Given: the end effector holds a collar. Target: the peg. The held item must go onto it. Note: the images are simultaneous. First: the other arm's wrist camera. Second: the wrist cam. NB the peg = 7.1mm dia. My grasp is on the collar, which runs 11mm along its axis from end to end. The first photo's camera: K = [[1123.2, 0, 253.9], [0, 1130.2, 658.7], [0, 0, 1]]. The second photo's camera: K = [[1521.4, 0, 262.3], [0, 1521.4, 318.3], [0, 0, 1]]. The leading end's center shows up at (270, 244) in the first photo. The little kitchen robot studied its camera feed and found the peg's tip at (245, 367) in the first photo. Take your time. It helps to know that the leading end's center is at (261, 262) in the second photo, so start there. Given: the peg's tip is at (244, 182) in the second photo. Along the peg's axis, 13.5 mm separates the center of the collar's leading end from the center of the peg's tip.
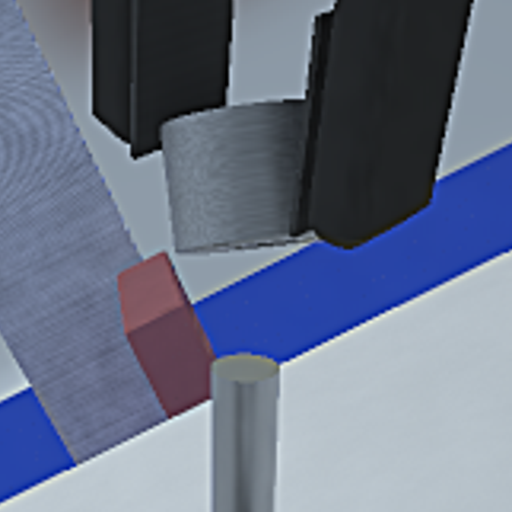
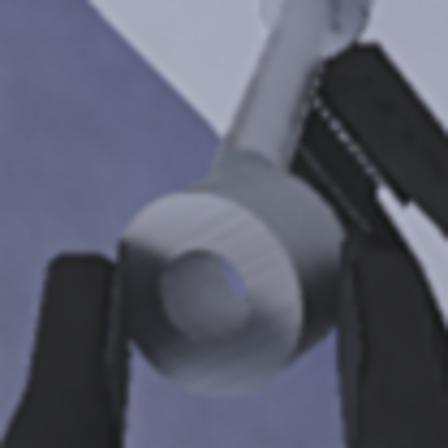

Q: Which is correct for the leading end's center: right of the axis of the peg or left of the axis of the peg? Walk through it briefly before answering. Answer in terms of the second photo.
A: Leading end at (261, 262), peg at (244, 182)
Gap along the axis ≈ 13.5 mm
Pushed straight on, it lands at (282, 196)
Its miss has a component of 40.9 px right
Scale that way ≈ 10.32 px/mm
Offset = 40.9 / 10.32 = 4.0 mm
So: Right

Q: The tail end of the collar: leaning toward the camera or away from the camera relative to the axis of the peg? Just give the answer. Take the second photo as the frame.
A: Toward

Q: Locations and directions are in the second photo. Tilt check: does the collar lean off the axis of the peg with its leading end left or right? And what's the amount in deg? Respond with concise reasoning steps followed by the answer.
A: Leading end at (261, 262)
10 mm back along its center line: (208, 294)
If it were straight, that would be at (243, 318)
The difference has a component of 40.8 px left
At about 11.92 px/mm, that's 40.8 / 11.92 = 3.4 mm
Its tail end leans asin(3.4 / 10) = 20° that way, so its leading end points right
So: Right, 20°
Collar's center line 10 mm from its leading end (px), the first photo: (258, 126)
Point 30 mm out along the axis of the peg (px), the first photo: (250, 36)
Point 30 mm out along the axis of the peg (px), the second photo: (183, 342)
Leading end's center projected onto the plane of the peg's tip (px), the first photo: (266, 381)

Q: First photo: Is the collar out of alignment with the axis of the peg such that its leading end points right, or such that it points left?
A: Right

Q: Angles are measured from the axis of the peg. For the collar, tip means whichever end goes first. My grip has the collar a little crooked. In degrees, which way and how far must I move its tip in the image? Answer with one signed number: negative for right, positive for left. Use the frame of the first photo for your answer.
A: 7°
